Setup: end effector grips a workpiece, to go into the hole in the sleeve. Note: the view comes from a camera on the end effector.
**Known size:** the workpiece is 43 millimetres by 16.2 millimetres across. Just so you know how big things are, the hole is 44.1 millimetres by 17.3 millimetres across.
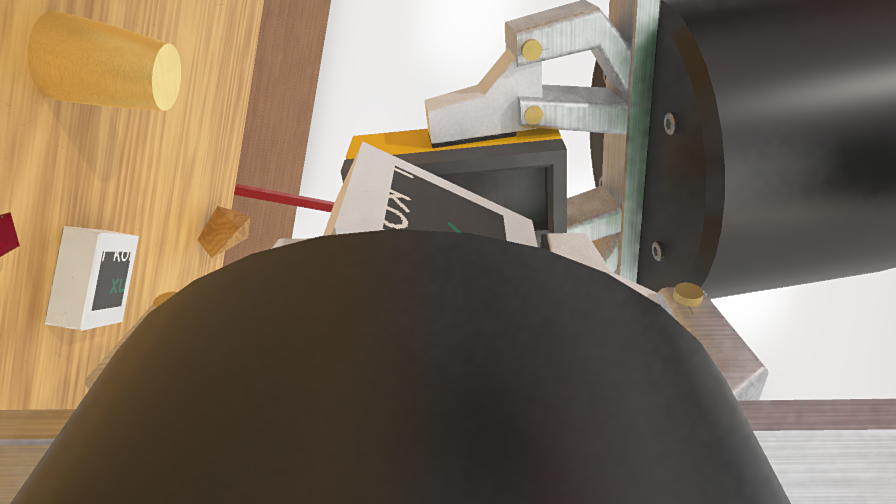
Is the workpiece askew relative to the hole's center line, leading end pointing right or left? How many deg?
Right, 0.6 degrees

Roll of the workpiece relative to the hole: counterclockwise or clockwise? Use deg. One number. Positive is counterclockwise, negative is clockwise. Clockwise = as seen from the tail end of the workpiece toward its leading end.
-33.0

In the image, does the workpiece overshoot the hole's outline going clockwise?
Yes.

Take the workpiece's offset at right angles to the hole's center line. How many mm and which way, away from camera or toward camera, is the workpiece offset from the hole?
3.2 mm toward the camera.

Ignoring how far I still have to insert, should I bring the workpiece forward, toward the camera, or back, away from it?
I should bring it back.

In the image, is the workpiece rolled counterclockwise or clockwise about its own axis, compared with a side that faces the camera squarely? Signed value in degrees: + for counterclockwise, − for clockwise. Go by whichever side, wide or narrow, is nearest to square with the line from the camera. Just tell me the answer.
-23.6

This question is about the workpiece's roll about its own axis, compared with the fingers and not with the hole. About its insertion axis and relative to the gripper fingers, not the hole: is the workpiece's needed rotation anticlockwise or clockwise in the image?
anticlockwise
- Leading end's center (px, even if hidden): (434, 208)
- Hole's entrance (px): (457, 209)
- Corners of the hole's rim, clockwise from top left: (362, 186), (548, 169), (548, 232), (374, 247)
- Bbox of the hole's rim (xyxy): [362, 169, 548, 247]
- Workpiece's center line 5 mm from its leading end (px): (434, 219)
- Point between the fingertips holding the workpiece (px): (432, 255)
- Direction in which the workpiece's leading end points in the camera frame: [0.01, -0.55, 0.84]

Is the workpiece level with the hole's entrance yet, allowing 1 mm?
No
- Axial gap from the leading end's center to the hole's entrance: 5.3 mm
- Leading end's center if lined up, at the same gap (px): (458, 220)
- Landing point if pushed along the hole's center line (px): (435, 198)
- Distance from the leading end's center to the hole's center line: 6.3 mm
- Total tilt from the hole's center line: 0.9 degrees
